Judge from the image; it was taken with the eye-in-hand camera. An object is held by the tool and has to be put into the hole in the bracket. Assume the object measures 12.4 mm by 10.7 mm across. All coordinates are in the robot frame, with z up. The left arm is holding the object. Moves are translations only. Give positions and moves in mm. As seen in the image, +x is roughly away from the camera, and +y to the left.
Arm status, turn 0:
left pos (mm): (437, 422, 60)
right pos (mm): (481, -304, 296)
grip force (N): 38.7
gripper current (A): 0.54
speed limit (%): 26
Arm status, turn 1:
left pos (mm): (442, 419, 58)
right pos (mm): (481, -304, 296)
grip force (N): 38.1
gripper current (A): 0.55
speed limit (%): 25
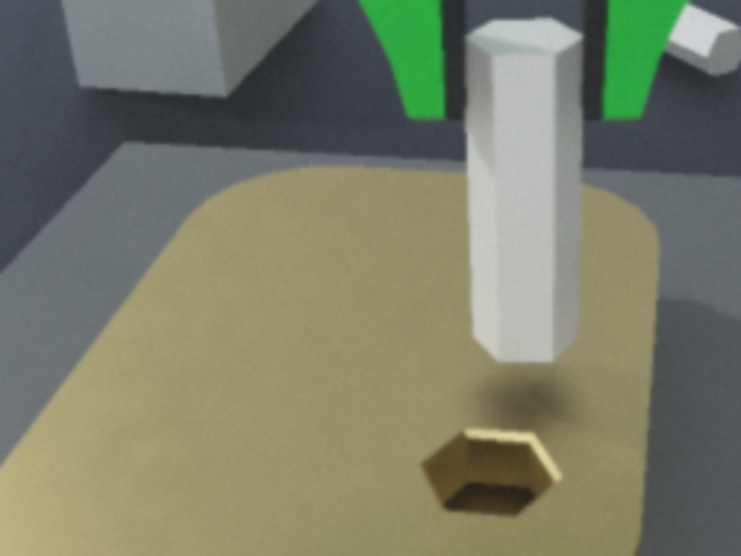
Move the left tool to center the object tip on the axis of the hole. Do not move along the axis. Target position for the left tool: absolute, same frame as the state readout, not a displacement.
(423, 421, 58)
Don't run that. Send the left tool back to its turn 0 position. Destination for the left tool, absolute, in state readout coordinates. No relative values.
(437, 422, 60)
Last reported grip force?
38.1 N
